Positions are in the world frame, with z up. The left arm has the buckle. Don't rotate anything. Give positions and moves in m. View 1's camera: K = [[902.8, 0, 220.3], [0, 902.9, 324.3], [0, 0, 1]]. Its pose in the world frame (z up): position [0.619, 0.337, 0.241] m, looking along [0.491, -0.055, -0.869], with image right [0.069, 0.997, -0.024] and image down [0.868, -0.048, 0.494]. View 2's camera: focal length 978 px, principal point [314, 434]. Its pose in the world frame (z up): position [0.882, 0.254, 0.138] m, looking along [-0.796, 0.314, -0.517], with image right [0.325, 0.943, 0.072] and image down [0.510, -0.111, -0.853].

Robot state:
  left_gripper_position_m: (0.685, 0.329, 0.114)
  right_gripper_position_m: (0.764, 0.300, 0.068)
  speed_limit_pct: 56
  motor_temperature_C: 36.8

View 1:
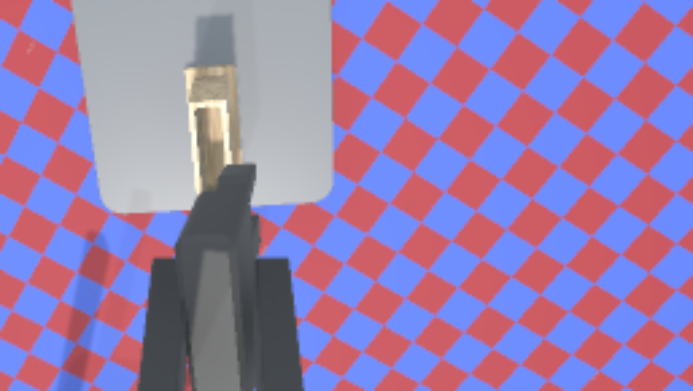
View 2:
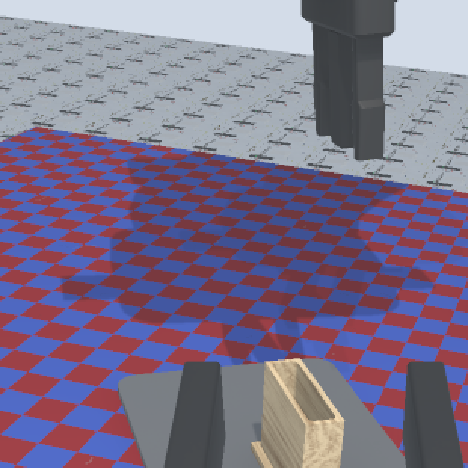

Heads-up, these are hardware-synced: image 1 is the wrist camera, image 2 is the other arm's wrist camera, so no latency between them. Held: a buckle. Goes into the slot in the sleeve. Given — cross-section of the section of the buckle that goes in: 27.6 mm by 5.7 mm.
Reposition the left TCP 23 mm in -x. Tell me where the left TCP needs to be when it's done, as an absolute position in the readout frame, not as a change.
(0.662, 0.329, 0.114)
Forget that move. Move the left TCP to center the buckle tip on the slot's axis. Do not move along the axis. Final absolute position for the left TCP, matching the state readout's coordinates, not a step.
(0.691, 0.320, 0.114)
